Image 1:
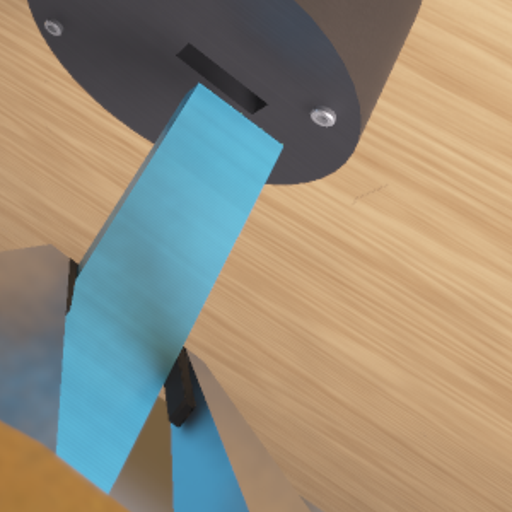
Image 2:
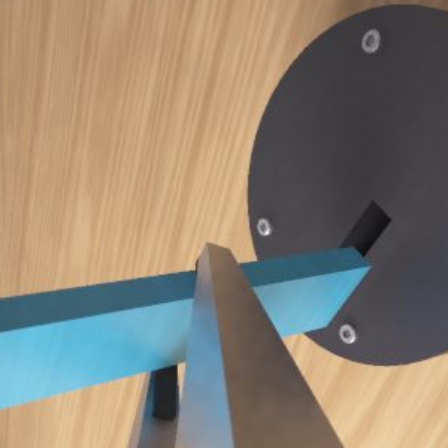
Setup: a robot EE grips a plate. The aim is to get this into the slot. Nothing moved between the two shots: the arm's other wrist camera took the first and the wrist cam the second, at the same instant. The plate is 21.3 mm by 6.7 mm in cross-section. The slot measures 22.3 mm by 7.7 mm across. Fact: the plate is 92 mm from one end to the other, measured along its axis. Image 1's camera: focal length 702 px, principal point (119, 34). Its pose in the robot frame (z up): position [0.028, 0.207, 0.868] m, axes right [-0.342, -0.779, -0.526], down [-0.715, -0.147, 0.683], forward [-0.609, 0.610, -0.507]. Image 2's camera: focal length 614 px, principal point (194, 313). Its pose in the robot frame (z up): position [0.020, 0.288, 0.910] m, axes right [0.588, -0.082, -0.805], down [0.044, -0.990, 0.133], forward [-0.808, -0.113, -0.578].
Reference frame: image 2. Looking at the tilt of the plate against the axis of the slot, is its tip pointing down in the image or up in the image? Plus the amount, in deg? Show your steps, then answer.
Tip at (339, 288)
50 mm back along its center line: (171, 322)
If it were straight, that would be at (169, 315)
The difference has a component of 6.5 px down in the image
At about 5.08 px/mm, that's 6.5 / 5.08 = 1.3 mm
Its tail end leans asin(1.3 / 50) = 1° that way, so its tip points up in the image
Final answer: 1 degree up
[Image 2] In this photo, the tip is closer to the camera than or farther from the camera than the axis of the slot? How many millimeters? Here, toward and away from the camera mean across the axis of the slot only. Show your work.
Image 2: tip at (339, 288), slot at (357, 243)
Image 1: tip at (234, 118), slot at (221, 79)
Let g be the gap along the axis, d the offset away from image 2's camera, and s the offset downward in image 2
s ≈ 10.6 mm
In image 2 it looks 5.1 mm out along the axis: 0.63 g + 0.78 d - 0.04 s = 5.1
In image 1 it looks 6.5 mm across the axis (right is positive): 0.64 d + 0.77 s = 6.5
Solving: g = 12.0 mm, d = -2.6 mm
Final answer: 2.6 mm closer
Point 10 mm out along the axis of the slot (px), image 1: (200, 112)
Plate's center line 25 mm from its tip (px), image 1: (177, 218)
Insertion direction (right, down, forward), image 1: [0.53, -0.68, 0.51]
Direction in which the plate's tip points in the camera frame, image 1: [0.51, -0.68, 0.53]
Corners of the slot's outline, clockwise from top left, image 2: (372, 199), (392, 219), (344, 283), (327, 263)
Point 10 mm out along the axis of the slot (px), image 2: (331, 245)
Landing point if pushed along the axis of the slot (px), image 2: (370, 283)
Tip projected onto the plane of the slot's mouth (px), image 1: (258, 77)
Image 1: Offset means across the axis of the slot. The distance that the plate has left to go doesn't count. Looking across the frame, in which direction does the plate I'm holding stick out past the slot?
To the right.
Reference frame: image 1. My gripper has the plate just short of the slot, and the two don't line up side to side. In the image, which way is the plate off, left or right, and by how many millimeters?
Right, 6.7 mm
